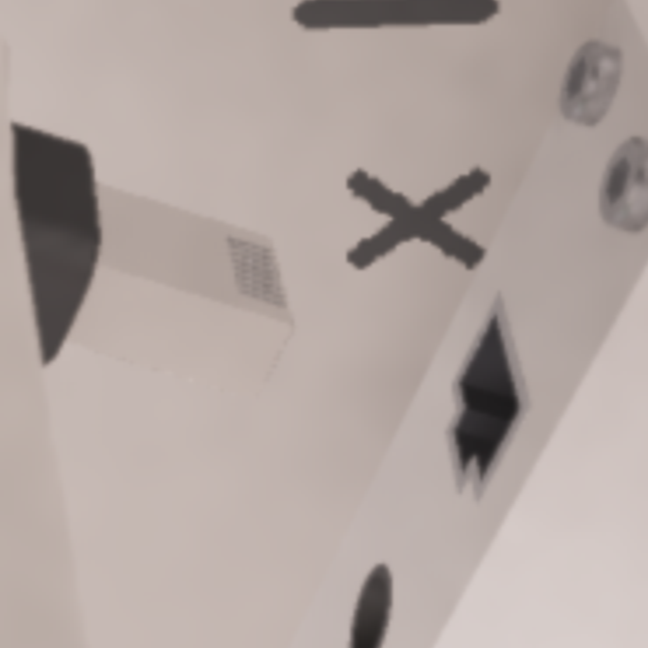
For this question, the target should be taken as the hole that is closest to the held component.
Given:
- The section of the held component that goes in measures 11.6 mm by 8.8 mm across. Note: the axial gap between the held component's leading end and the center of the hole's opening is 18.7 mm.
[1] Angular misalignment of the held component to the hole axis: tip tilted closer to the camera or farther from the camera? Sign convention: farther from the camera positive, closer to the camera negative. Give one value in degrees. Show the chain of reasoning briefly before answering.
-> If it were straight, the held component would be seen about 77° from end-on
It's seen about 71° from end-on
Its tail end leans 77 - 71 = 6° closer to the camera, so its tip points farther from the camera
Answer: 6
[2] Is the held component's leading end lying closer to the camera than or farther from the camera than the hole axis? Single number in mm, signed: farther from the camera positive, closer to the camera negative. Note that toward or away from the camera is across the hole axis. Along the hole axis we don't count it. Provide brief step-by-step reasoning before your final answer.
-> Tip at (265, 316), hole at (488, 394)
Gap along the axis ≈ 18.7 mm
Pushed straight in, it lands at (519, 389)
Its miss has a component of 28.7 px closer to the camera
Scale that way ≈ 4.95 px/mm
Offset = 28.7 / 4.95 = 5.8 mm
Answer: -5.8
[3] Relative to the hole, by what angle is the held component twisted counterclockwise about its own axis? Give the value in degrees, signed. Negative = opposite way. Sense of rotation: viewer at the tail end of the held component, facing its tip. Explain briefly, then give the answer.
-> Across its tip, its midline runs from (240, 363) to (291, 267)
Matched to the hole, that would run from (240, 362) to (291, 269)
So it's rolled about 2° counterclockwise
Answer: 2
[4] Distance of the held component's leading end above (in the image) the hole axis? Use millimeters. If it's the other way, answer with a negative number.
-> 1.0
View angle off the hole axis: 71 degrees
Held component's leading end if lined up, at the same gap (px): (245, 324)
